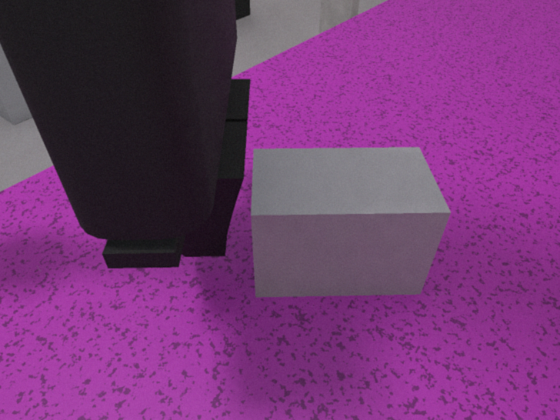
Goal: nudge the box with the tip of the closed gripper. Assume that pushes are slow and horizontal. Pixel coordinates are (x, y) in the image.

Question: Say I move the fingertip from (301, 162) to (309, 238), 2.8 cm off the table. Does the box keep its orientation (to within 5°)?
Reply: No
